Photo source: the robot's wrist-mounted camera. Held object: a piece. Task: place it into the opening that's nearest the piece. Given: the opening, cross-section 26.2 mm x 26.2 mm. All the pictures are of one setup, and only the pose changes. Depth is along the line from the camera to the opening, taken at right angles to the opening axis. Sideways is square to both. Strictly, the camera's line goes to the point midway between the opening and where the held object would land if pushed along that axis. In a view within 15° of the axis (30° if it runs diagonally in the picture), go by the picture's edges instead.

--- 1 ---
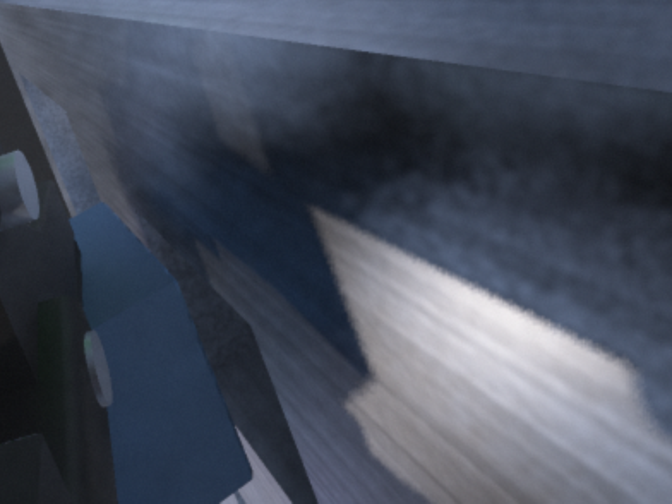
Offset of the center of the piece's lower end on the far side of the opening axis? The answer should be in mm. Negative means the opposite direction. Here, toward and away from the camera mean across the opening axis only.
2.1
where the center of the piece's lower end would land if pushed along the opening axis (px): [187, 305]
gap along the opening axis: 2.6 mm

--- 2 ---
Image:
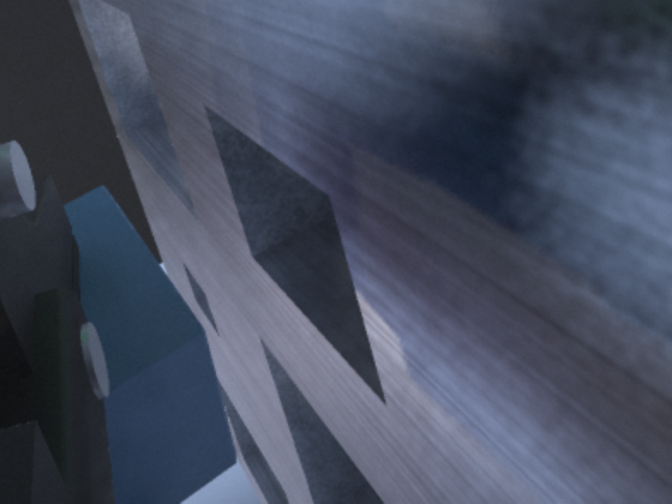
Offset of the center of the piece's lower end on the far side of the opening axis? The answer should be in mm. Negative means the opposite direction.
1.2
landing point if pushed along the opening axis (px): [287, 248]
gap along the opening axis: 16.8 mm

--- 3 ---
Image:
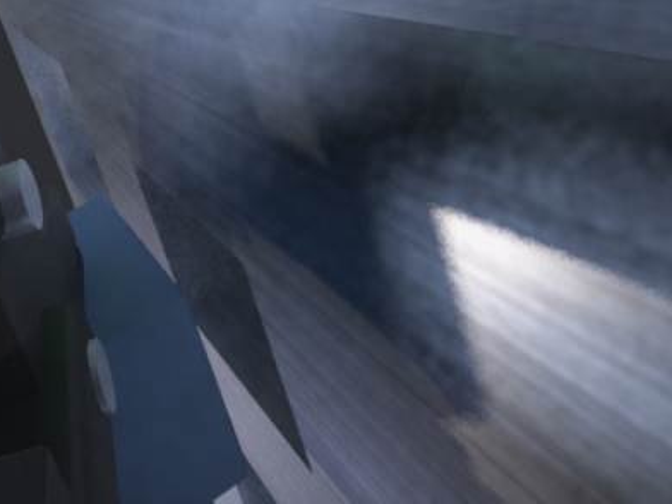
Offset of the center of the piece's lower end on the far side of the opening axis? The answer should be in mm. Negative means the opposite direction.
0.3
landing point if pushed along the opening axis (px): [206, 291]
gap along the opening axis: 5.5 mm

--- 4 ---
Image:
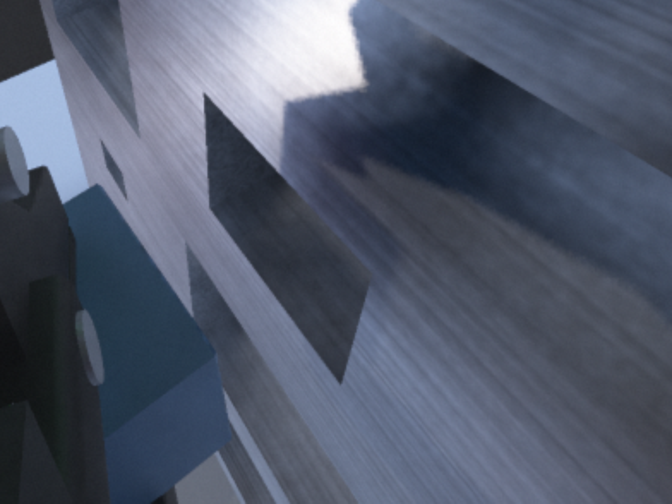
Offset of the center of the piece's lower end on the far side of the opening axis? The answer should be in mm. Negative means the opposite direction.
2.4
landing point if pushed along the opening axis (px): [269, 244]
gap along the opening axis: 15.2 mm

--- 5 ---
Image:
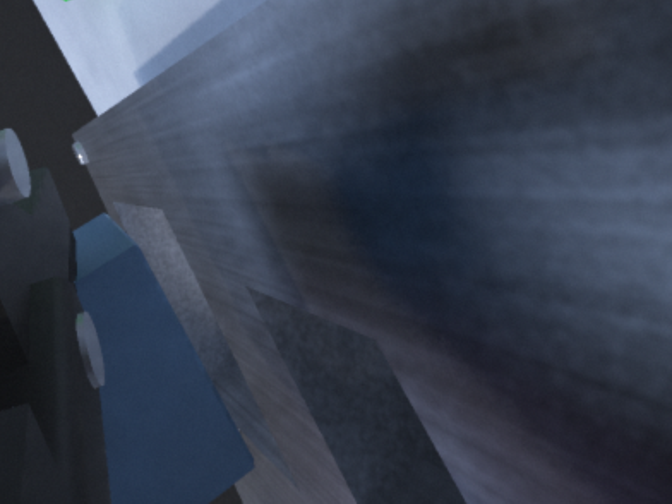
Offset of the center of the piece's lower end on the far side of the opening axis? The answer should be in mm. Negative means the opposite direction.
1.1
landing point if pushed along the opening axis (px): [246, 264]
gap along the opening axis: 11.5 mm

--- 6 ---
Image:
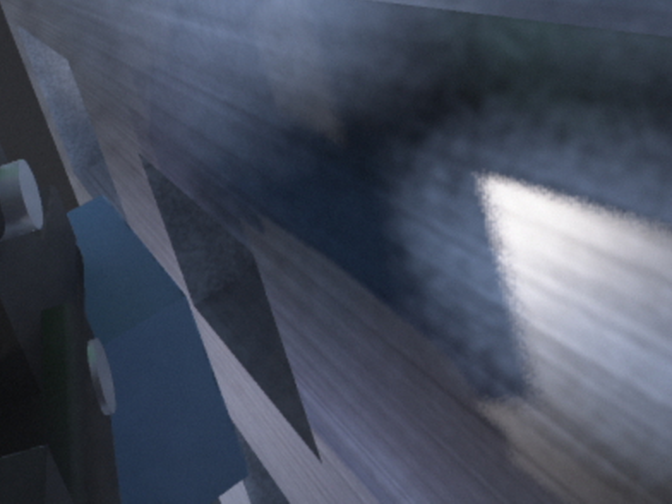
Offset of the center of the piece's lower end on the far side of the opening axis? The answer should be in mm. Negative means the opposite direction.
0.0
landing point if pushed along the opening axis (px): [216, 285]
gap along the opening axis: 6.9 mm

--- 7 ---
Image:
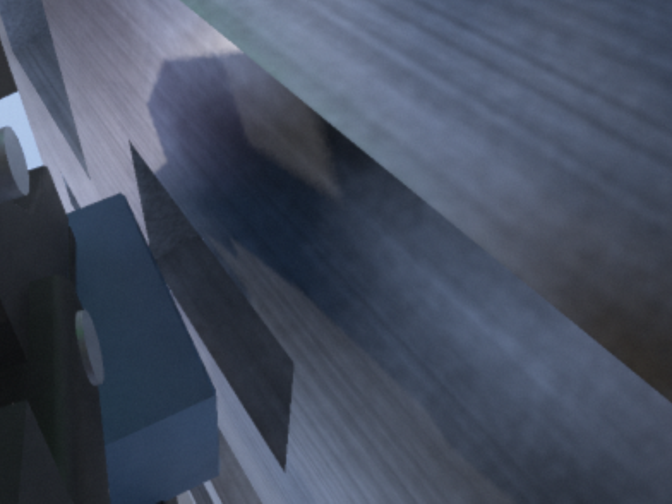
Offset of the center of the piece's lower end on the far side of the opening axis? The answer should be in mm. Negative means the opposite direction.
6.0
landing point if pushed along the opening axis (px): [197, 310]
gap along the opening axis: 3.6 mm
